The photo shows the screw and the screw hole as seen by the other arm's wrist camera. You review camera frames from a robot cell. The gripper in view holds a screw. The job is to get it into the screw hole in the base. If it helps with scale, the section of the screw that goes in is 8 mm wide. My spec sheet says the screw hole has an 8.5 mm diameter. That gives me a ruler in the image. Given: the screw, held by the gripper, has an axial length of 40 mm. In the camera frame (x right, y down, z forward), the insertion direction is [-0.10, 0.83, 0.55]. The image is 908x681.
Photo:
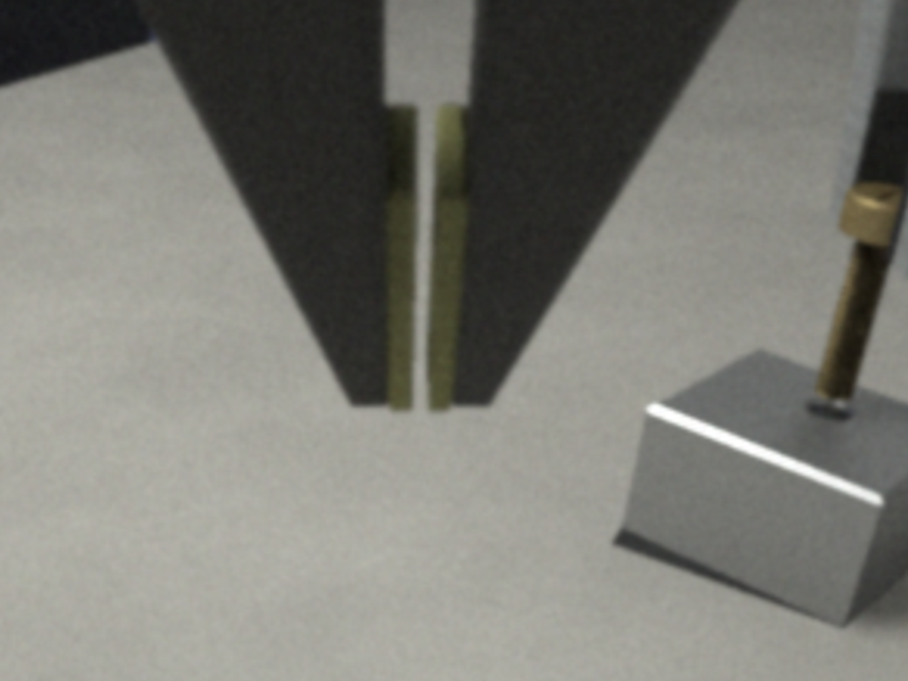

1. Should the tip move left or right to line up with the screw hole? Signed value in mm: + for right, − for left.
0.1
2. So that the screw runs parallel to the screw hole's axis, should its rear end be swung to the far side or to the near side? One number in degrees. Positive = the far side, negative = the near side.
0
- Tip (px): [833, 393]
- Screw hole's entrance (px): [829, 409]
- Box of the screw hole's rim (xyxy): [808, 400, 850, 418]
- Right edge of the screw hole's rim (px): [850, 414]
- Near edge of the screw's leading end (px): [831, 400]
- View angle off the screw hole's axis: 67°
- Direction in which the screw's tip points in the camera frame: [-0.10, 0.84, 0.54]
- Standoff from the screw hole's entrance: 3.5 mm
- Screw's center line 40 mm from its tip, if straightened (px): [889, 196]
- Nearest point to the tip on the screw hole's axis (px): [834, 393]
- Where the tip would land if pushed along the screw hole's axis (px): [829, 409]
